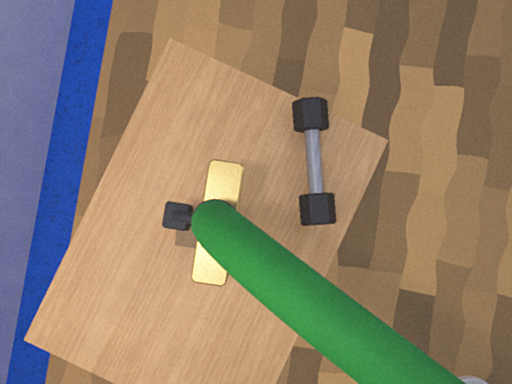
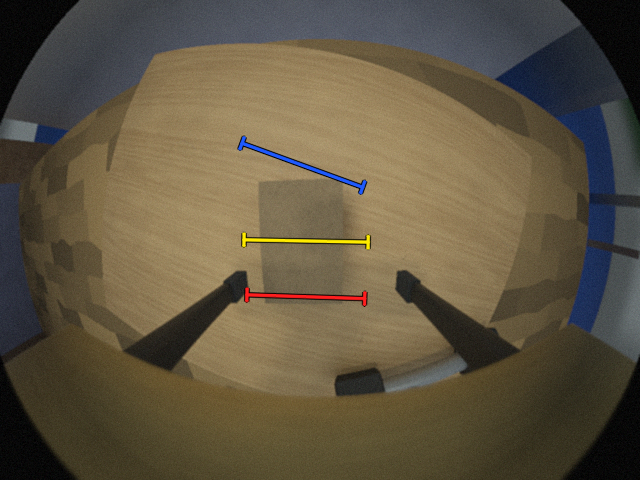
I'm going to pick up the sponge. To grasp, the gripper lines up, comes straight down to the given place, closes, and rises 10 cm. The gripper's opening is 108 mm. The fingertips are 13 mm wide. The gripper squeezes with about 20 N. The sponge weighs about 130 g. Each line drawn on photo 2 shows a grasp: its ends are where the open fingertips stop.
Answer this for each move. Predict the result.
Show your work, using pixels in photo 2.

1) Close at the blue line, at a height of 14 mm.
Open fingertips: (242, 143) and (362, 187)
Way in: clear.
The fingers overlap it by 13 mm from their tips.
They meet a corner or a slope.
That's too steep for friction to hold.
Answer: It slips out as the fingers close.
